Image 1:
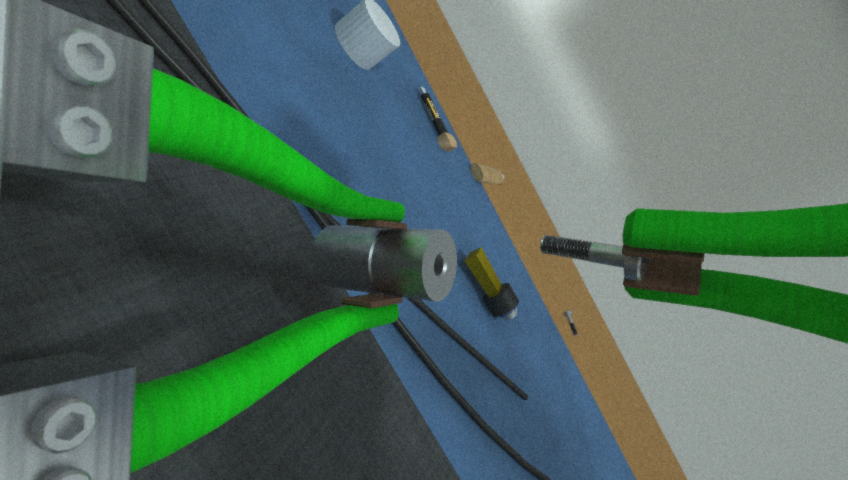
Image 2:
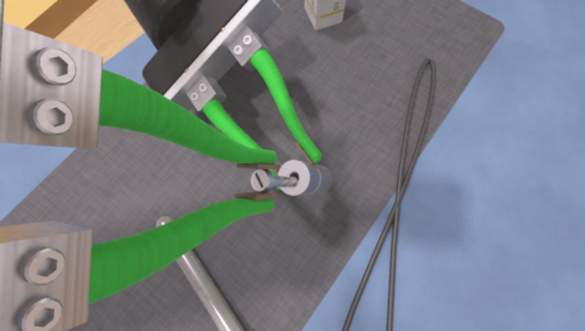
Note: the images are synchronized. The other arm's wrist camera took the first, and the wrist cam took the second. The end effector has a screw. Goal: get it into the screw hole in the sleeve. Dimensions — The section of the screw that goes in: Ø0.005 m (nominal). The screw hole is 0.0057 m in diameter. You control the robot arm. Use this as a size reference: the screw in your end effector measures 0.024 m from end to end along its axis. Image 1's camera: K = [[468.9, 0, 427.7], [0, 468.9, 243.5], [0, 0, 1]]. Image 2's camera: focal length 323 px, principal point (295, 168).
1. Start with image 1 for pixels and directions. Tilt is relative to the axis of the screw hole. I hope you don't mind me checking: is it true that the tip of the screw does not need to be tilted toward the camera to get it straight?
No
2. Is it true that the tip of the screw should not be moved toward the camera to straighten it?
No
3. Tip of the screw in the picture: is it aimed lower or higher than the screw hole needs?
higher
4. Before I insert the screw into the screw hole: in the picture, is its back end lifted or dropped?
Dropped
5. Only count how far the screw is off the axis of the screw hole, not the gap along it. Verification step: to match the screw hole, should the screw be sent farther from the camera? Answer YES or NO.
NO
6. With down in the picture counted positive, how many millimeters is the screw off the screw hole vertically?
-7.3 mm
